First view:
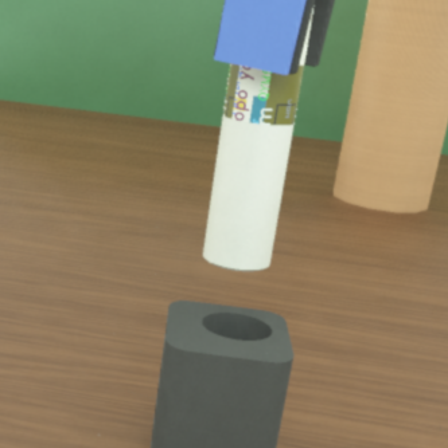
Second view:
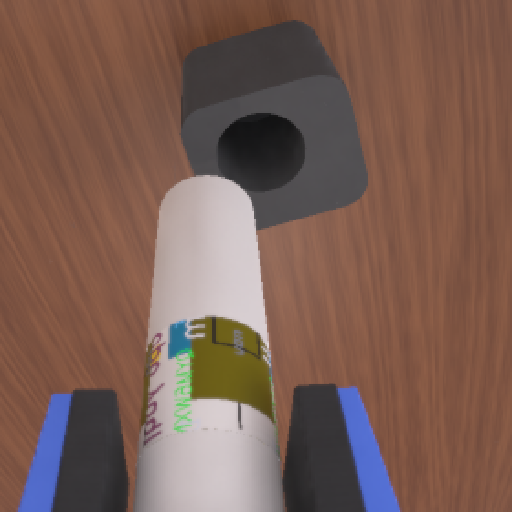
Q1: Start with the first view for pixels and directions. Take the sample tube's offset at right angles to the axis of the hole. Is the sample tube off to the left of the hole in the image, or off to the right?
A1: It's off to the left.
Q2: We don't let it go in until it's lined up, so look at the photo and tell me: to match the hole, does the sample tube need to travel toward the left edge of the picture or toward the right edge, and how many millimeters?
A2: Toward the right edge, 3.9 mm
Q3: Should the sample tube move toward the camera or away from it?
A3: toward
